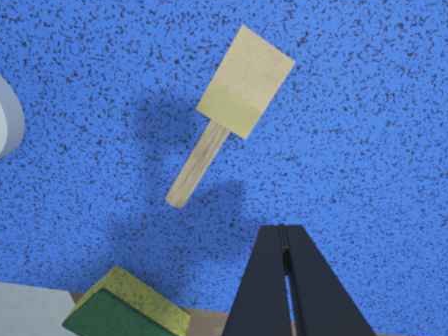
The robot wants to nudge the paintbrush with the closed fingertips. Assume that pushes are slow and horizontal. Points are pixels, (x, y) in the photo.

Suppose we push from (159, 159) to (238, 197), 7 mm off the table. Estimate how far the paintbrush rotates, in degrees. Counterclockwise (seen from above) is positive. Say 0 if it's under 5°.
38
